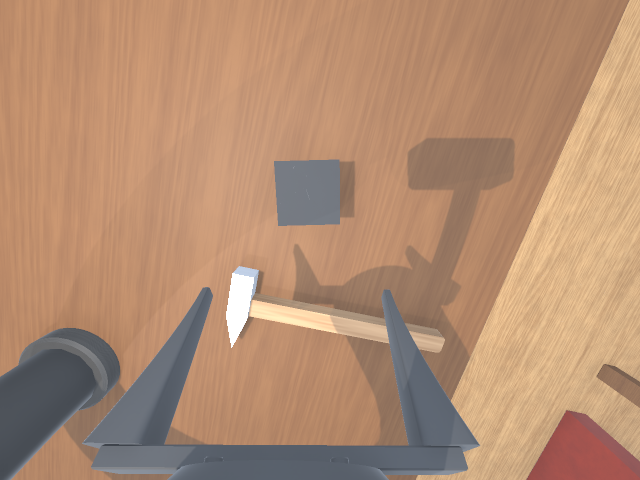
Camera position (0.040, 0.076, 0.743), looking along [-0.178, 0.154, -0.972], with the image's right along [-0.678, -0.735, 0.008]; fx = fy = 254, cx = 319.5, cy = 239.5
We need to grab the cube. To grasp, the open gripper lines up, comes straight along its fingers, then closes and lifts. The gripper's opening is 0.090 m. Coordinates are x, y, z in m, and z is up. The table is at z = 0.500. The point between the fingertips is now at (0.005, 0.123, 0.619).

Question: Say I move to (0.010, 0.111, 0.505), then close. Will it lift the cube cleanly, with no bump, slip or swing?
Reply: No

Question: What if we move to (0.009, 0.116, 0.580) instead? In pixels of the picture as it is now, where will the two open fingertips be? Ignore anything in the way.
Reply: (237, 255) and (372, 257)

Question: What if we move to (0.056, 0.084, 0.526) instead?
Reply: (242, 169) and (351, 171)
